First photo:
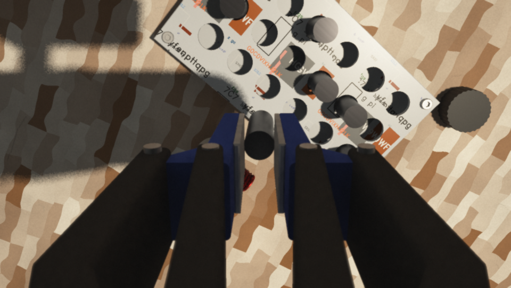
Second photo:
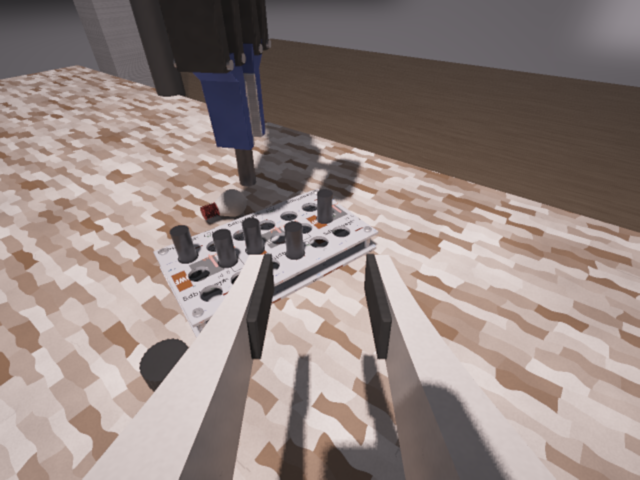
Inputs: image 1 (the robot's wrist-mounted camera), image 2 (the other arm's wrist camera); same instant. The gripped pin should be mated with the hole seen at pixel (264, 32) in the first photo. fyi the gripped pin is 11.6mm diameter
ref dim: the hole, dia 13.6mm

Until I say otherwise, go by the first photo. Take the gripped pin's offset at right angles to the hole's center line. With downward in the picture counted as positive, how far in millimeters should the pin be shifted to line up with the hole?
-38.9 mm
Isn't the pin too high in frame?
No
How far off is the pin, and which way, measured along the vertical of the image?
38.9 mm toward the bottom
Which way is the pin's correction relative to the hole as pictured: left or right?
Right
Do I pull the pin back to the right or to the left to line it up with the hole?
right
